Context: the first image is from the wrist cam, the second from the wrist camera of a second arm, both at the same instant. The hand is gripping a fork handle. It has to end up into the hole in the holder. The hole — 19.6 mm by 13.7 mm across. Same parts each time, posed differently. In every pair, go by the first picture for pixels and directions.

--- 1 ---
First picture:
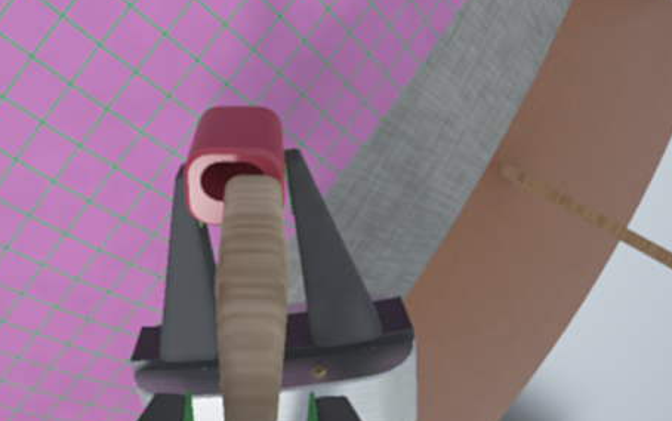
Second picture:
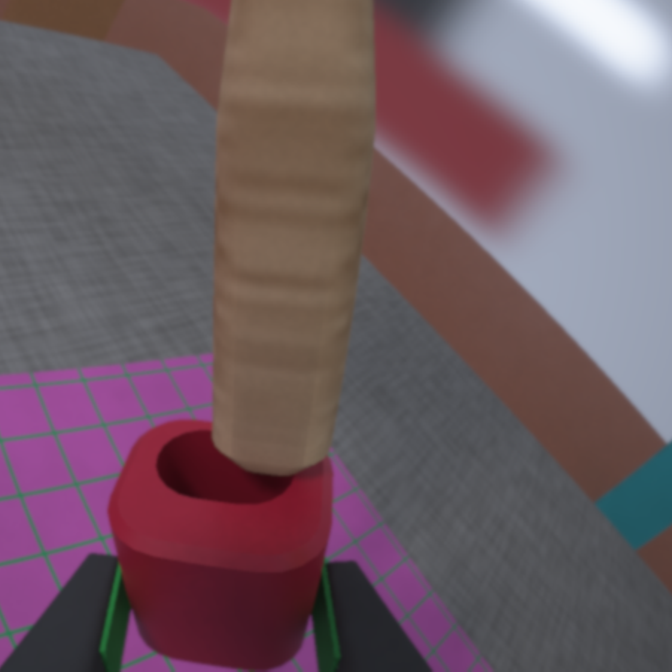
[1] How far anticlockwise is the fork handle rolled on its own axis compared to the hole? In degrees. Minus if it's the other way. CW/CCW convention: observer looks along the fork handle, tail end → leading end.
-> -1

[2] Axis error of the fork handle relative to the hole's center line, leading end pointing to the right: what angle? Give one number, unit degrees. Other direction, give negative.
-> -1
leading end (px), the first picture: [253, 184]
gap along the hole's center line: 2.1 mm

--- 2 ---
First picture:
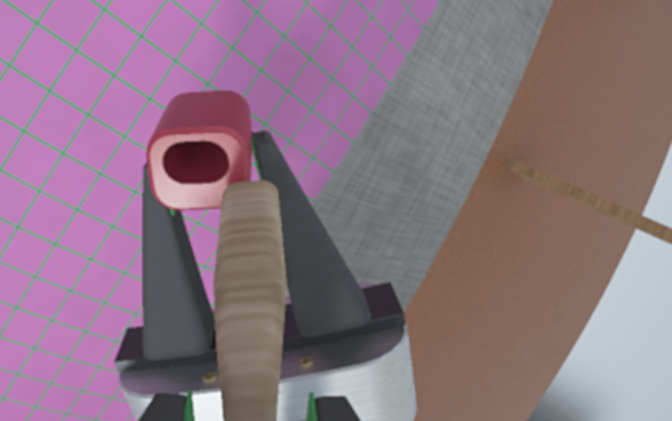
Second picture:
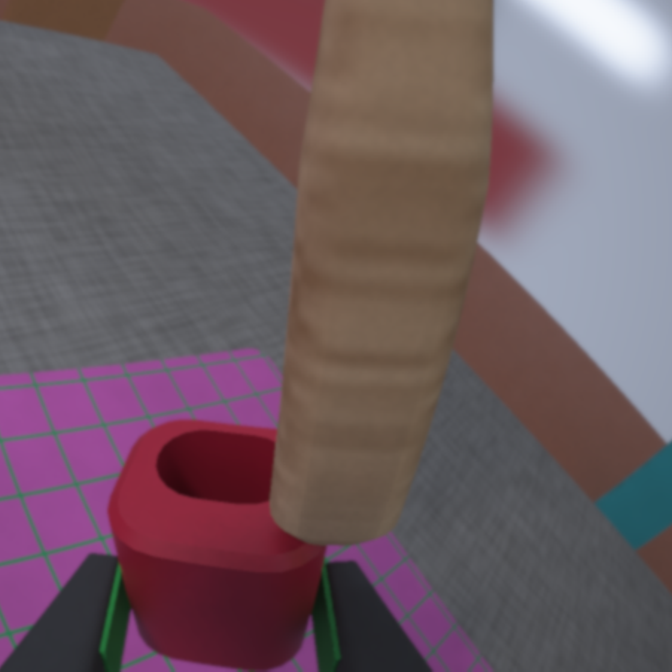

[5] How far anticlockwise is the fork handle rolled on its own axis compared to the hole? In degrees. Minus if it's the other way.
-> 3

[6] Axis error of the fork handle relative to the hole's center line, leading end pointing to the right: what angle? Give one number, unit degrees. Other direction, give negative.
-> -1
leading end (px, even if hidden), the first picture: [250, 190]
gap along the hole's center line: 0.5 mm

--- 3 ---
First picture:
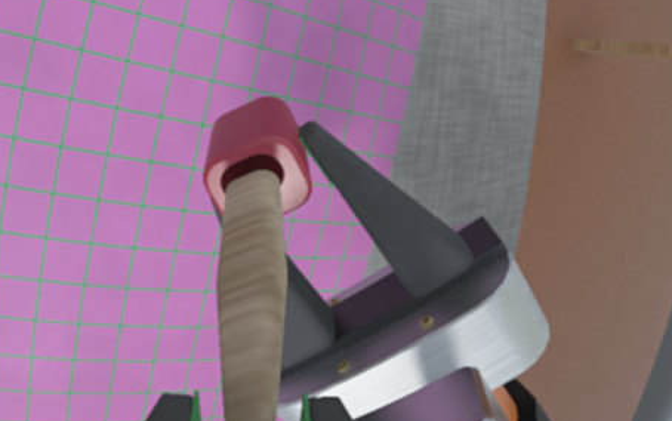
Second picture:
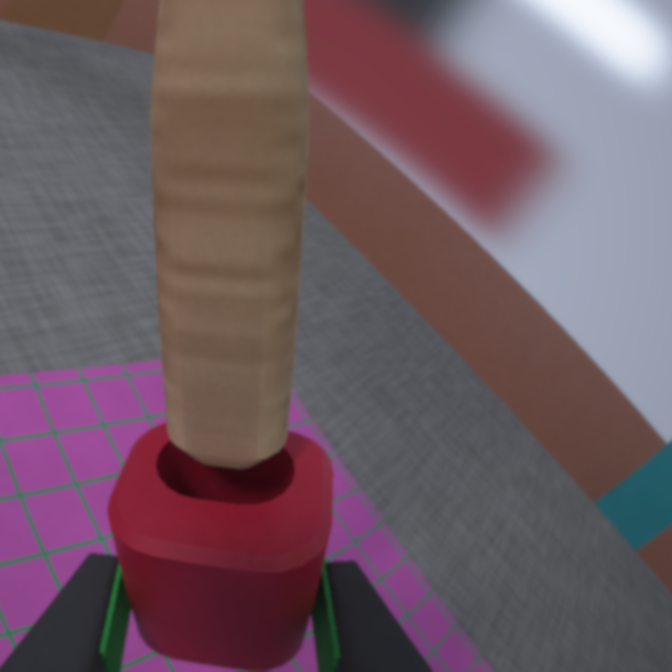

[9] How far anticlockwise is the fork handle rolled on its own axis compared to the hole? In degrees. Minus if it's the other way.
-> 0

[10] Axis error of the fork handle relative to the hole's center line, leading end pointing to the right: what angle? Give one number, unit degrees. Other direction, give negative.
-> 0
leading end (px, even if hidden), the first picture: [252, 183]
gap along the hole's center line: 3.0 mm

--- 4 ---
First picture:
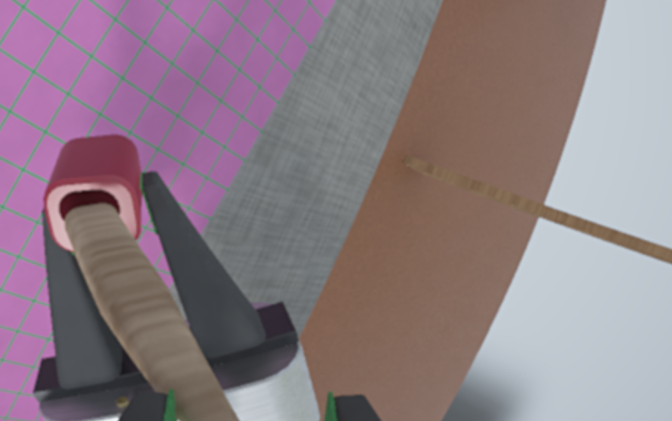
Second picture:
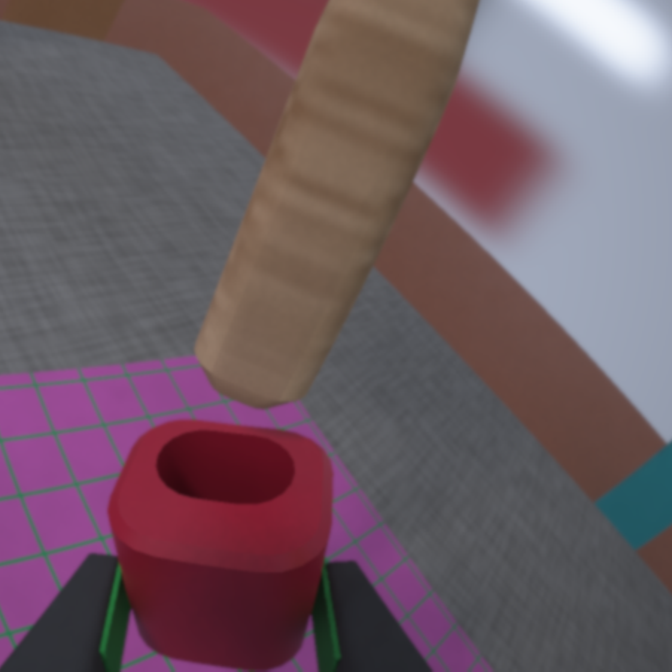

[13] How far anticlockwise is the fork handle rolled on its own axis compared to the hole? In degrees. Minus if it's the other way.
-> -4

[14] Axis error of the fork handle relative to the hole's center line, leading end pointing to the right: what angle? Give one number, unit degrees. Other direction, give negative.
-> -16
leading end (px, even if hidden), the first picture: [88, 216]
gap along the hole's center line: 11.3 mm
